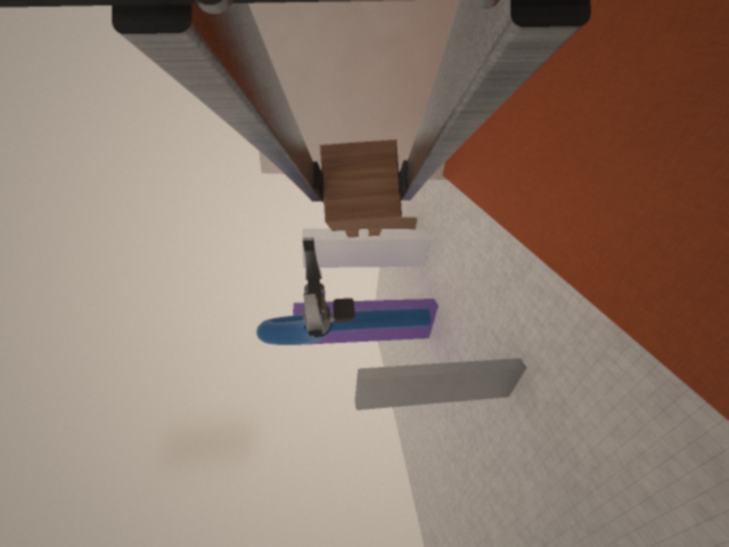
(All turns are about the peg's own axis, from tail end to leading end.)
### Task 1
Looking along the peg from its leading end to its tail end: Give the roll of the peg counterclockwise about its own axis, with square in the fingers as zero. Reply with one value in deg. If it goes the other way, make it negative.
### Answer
-3.1
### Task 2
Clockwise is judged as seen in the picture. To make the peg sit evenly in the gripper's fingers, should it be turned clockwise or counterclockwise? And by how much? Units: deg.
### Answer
3.1° clockwise
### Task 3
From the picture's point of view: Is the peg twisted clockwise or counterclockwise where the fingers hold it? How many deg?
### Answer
3.1° counterclockwise
